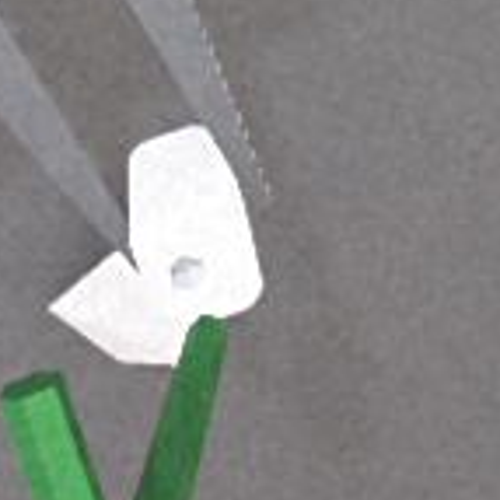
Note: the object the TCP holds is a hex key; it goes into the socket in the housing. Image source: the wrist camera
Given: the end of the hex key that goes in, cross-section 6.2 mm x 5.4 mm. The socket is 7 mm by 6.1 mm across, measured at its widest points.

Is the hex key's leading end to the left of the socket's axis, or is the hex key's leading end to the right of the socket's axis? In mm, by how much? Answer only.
2.1 mm right

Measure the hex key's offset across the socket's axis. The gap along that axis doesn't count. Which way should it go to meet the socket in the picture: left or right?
Left

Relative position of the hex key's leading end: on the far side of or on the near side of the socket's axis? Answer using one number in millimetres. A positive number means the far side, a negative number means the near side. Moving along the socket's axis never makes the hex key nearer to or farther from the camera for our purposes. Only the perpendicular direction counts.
1.1

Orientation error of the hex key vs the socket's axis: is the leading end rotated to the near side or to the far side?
Far side

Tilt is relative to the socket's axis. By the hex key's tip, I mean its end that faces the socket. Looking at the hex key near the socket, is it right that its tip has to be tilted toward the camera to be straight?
Yes

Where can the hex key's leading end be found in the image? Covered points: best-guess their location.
x=208, y=331

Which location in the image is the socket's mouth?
x=187, y=274

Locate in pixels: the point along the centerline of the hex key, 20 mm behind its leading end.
x=193, y=388

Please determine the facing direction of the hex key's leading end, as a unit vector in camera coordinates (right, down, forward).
[0.15, -0.28, 0.95]

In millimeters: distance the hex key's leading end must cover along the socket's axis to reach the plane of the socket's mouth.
17.4 mm

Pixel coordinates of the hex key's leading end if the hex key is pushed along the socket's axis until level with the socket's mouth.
x=201, y=279

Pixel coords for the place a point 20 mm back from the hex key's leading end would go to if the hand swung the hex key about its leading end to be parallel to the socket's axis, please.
x=218, y=401

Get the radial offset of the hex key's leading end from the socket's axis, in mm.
2.4
